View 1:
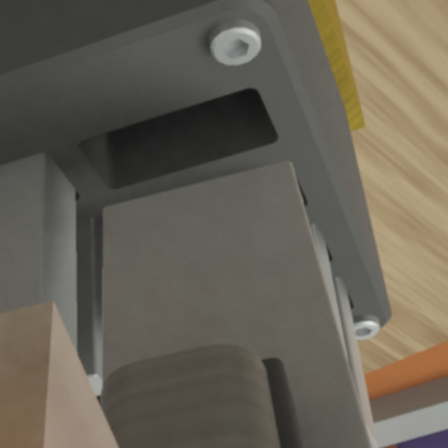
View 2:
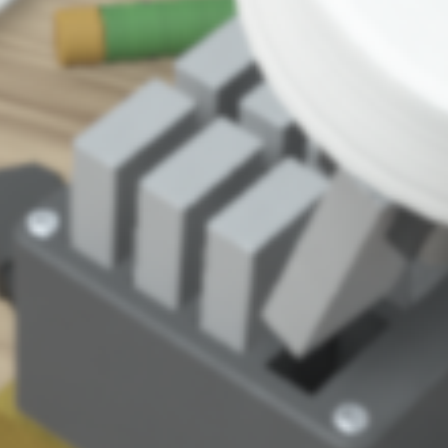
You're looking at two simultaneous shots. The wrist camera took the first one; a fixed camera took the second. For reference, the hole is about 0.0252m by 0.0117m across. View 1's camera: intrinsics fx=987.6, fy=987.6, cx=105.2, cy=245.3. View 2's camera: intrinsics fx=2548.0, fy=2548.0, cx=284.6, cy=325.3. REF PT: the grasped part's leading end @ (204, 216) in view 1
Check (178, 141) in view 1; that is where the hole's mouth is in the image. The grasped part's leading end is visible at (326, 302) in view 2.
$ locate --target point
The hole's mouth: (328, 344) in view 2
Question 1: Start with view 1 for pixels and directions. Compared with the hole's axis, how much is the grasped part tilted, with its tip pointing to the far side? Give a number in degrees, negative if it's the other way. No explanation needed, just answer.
17.8
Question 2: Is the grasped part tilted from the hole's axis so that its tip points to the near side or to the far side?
Far side
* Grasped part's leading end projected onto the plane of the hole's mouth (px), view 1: (196, 136)
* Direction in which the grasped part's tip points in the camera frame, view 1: [0.00, -0.60, 0.80]
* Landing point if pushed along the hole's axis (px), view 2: (320, 351)
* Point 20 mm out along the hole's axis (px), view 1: (189, 264)
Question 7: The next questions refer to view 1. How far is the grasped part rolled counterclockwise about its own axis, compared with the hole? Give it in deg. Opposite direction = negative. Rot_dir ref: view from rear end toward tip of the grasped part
-6.7
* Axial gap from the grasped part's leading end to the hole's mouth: 13 mm
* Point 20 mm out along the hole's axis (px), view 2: (338, 269)
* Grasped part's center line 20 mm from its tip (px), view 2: (356, 249)
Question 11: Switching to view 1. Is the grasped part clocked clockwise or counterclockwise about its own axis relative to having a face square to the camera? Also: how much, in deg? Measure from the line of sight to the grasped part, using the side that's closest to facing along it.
Counterclockwise, 7.3°
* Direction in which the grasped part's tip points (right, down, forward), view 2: [-0.24, 0.45, 0.86]
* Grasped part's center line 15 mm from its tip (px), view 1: (215, 292)
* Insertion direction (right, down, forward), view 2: [-0.08, 0.68, 0.73]
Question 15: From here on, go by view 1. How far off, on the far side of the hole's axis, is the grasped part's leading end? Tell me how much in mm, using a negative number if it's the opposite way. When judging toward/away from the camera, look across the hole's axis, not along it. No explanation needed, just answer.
-1
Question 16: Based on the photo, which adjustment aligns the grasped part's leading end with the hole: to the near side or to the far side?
Far side
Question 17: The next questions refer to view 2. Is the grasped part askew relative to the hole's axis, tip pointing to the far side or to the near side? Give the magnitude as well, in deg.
Far side, 13.9°
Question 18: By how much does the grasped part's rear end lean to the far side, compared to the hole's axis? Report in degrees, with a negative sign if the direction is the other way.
-13.9
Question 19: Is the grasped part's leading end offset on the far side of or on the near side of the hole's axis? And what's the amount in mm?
Near side, 2 mm
